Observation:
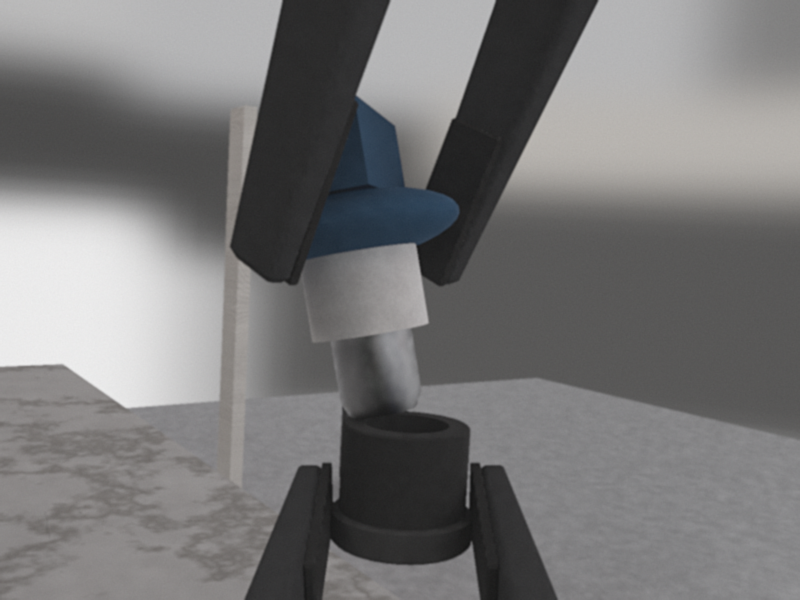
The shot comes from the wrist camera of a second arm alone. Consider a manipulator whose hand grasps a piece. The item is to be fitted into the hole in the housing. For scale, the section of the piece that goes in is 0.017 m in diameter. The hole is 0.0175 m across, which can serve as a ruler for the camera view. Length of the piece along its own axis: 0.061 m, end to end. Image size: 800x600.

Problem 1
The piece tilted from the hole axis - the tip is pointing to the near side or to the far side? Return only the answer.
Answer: Near side

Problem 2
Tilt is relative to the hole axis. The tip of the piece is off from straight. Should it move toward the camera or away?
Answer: away

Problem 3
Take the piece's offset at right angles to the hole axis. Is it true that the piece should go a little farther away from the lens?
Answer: No

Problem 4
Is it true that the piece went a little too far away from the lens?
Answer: Yes

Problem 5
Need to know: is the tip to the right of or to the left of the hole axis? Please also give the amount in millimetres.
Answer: 5.0 mm left

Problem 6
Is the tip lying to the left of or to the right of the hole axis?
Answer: Left

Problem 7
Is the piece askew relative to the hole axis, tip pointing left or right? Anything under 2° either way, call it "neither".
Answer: Right
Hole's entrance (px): x=406, y=423
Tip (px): x=383, y=410
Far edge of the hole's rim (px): x=406, y=414
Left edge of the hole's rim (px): x=364, y=421
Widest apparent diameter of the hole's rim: 85 px
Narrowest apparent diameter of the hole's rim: 18 px
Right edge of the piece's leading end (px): x=416, y=405
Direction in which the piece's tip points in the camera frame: [0.16, 0.99, 0.01]
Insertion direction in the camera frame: [-0.06, 1.00, 0.05]
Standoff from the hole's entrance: 1.7 mm
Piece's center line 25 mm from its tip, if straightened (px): x=389, y=291
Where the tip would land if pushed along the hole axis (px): x=383, y=418
